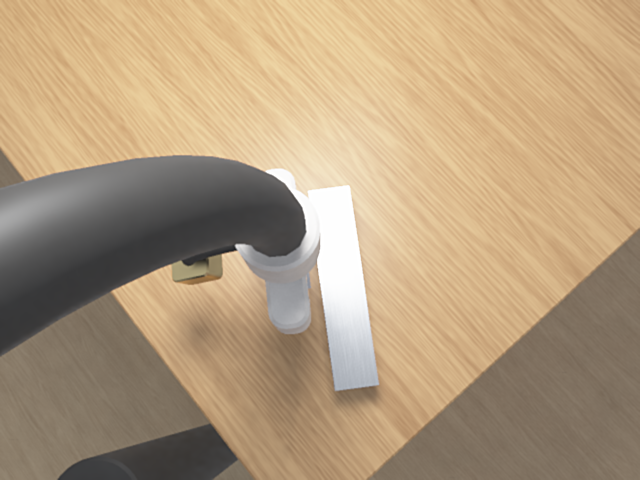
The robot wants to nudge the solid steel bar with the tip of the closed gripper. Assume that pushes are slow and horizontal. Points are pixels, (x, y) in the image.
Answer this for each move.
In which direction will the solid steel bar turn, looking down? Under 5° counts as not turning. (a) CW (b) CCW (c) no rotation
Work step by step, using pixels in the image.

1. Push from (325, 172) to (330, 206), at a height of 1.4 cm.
Center of mass: (341, 286)
The line of the push goes through the center of mass.
That leaves almost no lever to turn it.
Answer: c
